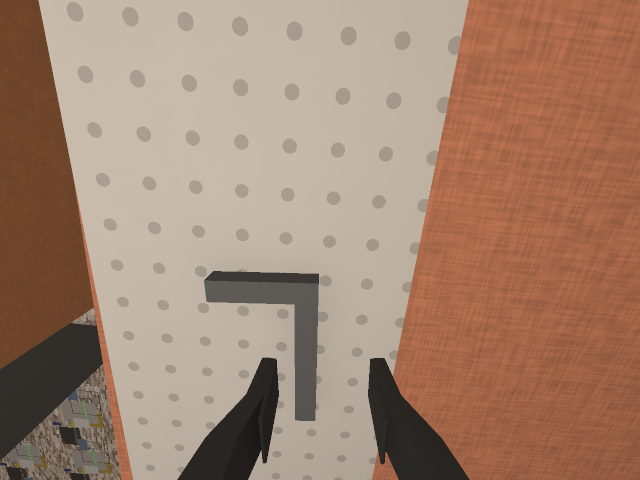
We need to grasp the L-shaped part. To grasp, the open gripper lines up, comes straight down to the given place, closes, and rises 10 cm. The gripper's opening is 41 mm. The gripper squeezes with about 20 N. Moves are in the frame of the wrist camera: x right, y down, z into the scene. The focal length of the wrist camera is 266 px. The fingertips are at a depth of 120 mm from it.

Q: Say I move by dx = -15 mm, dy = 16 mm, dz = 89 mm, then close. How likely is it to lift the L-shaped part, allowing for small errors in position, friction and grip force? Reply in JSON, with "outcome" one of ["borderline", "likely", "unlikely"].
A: {"outcome": "unlikely"}

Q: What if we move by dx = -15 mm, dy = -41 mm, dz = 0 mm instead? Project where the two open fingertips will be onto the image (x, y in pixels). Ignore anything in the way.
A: (245, 286) and (335, 286)

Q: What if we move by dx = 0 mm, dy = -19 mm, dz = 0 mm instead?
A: (278, 334) and (368, 334)
